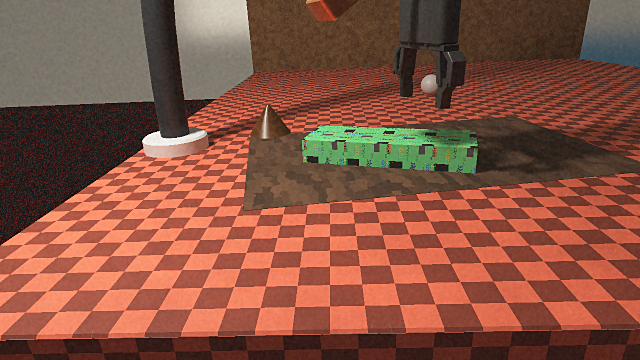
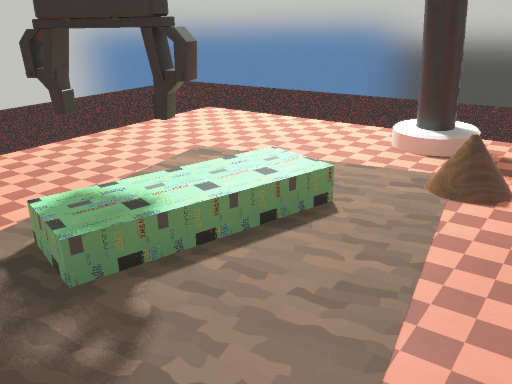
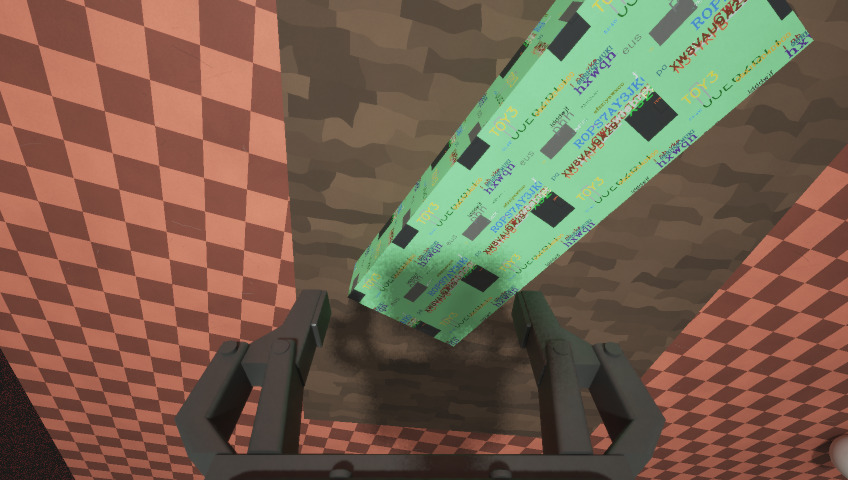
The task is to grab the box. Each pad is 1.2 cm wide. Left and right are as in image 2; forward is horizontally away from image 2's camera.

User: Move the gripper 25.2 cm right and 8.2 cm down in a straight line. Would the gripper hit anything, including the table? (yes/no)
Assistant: yes
